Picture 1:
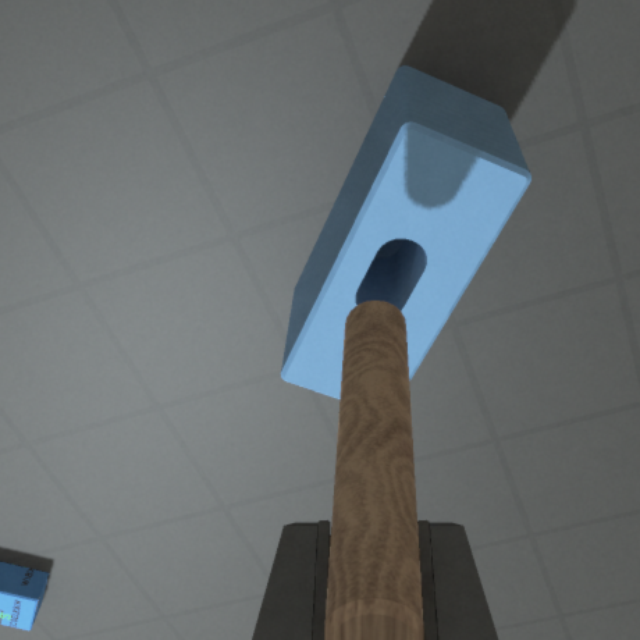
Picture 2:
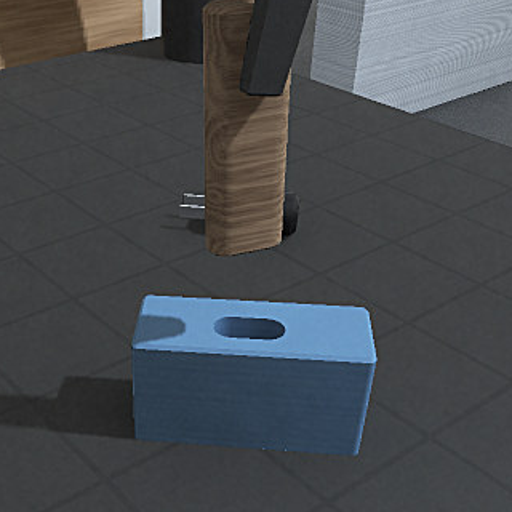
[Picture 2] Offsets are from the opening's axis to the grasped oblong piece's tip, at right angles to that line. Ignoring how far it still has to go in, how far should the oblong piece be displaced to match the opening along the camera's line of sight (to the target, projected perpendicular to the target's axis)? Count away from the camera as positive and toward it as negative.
+5.7 mm
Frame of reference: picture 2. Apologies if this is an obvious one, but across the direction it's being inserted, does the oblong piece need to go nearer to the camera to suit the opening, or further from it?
further
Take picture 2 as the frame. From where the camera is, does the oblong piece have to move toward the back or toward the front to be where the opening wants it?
back
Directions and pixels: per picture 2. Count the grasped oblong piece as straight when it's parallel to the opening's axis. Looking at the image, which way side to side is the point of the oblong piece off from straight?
Right
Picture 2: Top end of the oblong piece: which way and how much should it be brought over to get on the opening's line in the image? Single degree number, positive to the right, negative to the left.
2°
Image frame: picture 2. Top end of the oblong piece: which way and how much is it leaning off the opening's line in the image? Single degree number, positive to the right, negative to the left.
-2°
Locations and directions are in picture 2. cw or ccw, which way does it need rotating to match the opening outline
cw
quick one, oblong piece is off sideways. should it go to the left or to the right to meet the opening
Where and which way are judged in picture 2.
to the right
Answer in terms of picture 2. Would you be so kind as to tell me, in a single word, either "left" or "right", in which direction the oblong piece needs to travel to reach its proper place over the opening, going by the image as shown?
right
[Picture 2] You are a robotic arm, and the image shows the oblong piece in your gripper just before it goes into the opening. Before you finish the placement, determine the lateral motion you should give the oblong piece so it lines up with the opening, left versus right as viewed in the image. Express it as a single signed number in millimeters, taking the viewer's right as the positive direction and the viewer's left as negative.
+3.6 mm
